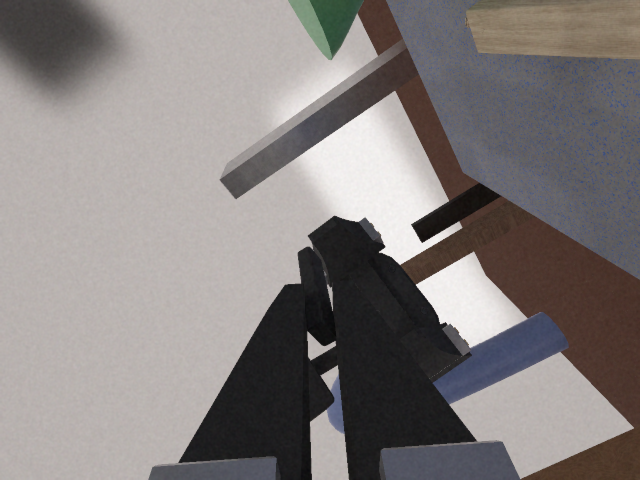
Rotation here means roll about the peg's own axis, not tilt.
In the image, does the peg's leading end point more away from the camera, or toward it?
Away

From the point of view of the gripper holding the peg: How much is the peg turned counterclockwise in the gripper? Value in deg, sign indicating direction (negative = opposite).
29

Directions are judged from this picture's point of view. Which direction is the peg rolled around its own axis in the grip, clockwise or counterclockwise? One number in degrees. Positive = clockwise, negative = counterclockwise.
-29

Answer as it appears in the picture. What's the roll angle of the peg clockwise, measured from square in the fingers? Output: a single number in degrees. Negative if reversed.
-29
